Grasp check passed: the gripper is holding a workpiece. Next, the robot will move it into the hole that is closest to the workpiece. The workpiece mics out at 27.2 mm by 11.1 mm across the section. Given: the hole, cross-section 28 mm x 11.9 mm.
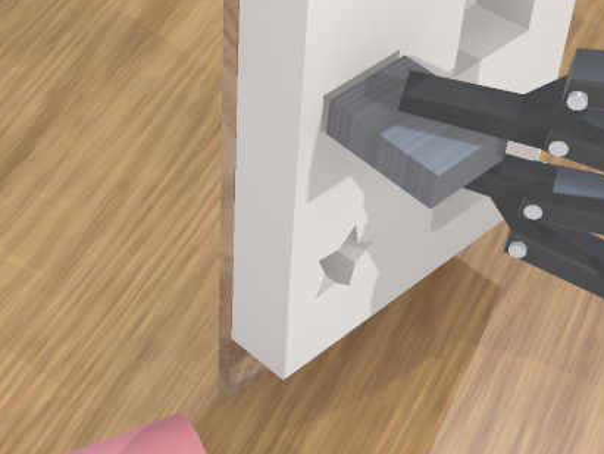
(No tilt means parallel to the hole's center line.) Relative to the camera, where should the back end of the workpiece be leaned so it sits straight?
Toward the camera

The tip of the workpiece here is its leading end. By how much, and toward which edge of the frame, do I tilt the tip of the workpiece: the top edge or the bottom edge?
2° toward the bottom edge

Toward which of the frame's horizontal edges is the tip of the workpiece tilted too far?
Toward the top edge
